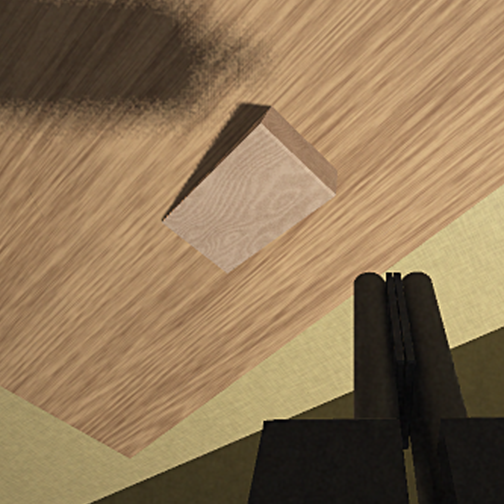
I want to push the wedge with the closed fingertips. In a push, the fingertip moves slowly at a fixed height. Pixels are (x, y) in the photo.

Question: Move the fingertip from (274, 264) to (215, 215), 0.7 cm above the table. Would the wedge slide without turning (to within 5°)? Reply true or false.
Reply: false
